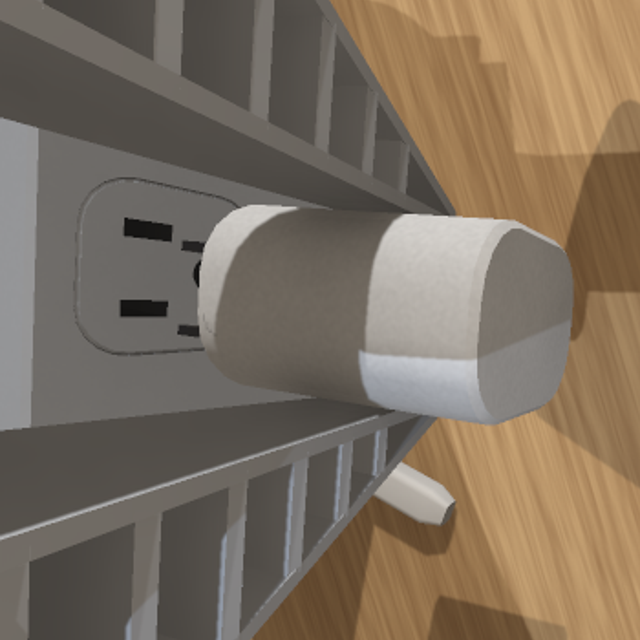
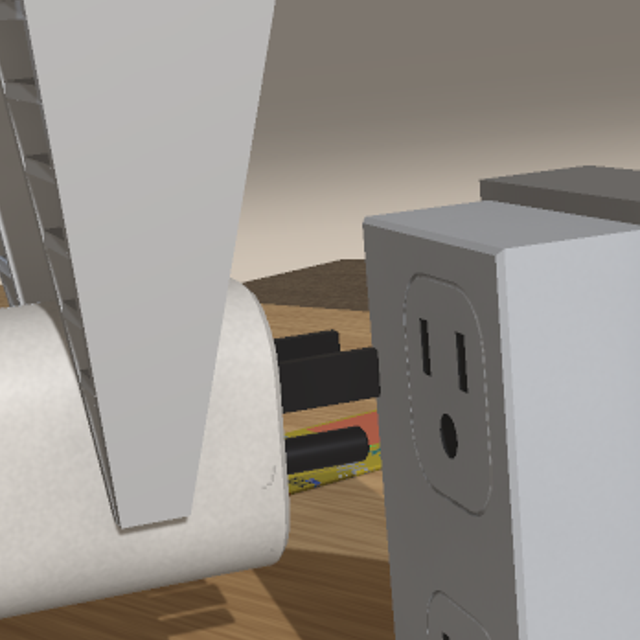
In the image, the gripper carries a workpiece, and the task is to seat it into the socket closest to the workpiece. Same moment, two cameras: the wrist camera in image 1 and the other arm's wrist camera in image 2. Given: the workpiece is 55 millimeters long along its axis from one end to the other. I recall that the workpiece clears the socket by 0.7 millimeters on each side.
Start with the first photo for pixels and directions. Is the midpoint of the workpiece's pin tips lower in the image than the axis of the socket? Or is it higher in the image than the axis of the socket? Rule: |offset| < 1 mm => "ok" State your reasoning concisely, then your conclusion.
Leading end at (226, 291), socket at (177, 272)
Gap along the axis ≈ 11.2 mm
Pushed straight in, it lands at (174, 280)
Its miss has a component of 9.3 px down in the image
Scale that way ≈ 5.87 px/mm
Offset = 9.3 / 5.87 = 1.6 mm
Answer: Lower

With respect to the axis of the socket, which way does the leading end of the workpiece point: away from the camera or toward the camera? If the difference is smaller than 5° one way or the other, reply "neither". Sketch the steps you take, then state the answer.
If it were straight, the workpiece would be seen about 42° from end-on
It's seen about 42° from end-on
Its back end leans 42 - 42 = 0°
Answer: neither

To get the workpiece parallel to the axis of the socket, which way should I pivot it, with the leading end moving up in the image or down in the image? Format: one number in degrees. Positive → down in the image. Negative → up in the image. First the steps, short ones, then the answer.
Leading end at (226, 291)
50 mm back along its center line: (505, 322)
If it were straight, that would be at (501, 348)
The difference has a component of 26.1 px up in the image
At about 7.0 px/mm, that's 26.1 / 7.0 = 3.7 mm
Its back end leans asin(3.7 / 50) = 4° that way, so its leading end points down in the image
Answer: -4
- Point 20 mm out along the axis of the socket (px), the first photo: (272, 291)
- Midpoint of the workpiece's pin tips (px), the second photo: (360, 399)
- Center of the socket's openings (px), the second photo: (445, 392)
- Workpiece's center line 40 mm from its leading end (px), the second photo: (64, 451)
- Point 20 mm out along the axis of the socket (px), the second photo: (299, 415)
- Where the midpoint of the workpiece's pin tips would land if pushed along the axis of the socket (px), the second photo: (441, 387)
